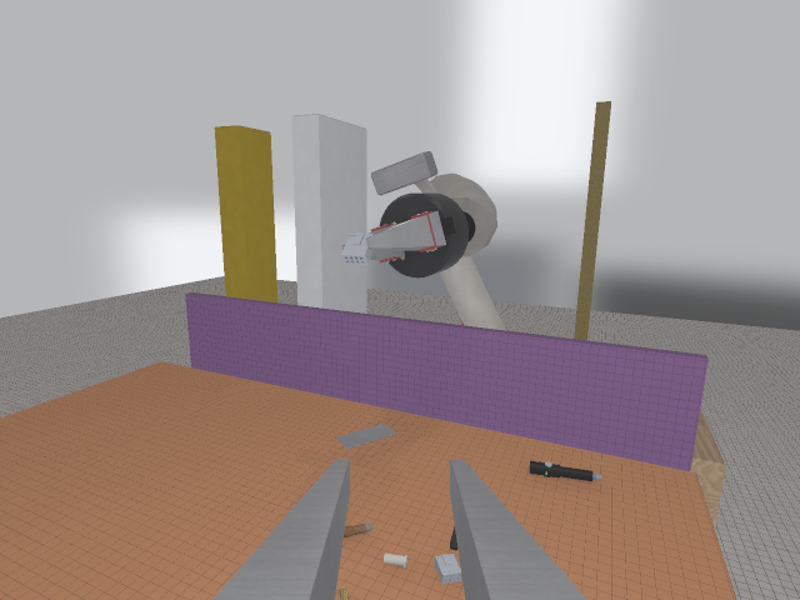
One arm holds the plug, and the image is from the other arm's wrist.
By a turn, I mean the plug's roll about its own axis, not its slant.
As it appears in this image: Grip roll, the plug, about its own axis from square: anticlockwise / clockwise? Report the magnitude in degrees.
clockwise, 20°
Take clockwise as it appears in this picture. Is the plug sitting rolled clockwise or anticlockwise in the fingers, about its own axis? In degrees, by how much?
clockwise, 20°
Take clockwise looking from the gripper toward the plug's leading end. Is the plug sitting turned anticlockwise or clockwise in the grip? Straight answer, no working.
anticlockwise
